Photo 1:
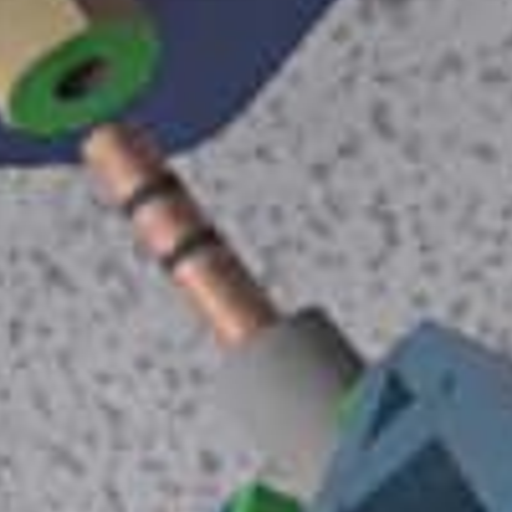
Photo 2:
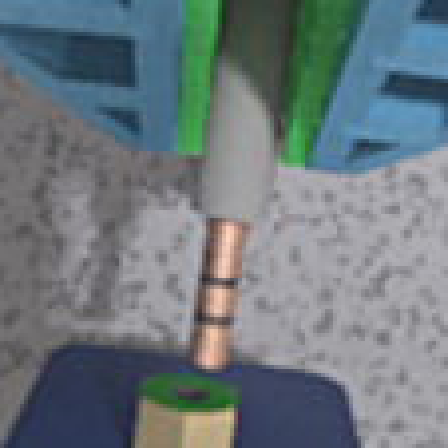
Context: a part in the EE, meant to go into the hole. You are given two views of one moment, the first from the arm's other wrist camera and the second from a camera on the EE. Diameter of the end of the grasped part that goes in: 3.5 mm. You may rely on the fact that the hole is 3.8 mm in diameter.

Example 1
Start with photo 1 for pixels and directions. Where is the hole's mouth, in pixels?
[83, 79]
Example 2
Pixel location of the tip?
[105, 131]
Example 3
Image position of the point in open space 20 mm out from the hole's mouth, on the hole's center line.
[305, 387]
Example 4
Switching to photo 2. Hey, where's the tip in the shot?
[205, 365]
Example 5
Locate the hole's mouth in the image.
[188, 393]
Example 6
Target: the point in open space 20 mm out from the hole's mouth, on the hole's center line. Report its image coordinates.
[215, 176]
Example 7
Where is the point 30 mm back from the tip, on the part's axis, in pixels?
[257, 30]
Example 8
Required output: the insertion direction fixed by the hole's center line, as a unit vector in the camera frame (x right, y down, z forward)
[-0.13, 0.97, 0.19]
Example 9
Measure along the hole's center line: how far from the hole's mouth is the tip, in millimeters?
2.6 mm
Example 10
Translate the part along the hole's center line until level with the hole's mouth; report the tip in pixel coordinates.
[202, 392]
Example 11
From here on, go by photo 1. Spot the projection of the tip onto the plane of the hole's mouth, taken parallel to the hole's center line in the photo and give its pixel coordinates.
[81, 93]
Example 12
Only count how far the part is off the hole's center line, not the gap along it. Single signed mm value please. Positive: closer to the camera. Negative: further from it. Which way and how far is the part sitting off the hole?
-1.3
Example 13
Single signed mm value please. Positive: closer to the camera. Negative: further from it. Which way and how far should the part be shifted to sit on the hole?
1.3
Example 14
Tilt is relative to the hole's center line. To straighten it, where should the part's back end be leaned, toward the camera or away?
It should be leaned toward the camera.
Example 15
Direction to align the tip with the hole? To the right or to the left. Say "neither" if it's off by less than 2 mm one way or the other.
neither
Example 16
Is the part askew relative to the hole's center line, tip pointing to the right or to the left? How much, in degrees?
Left, 1.0 deg
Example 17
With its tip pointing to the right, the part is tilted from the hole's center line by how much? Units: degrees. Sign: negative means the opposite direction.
-1.0
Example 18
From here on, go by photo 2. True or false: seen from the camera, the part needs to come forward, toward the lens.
True
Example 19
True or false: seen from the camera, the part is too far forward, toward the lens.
False
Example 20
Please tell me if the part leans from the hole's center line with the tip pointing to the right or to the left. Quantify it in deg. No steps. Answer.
Left, 1.4 deg
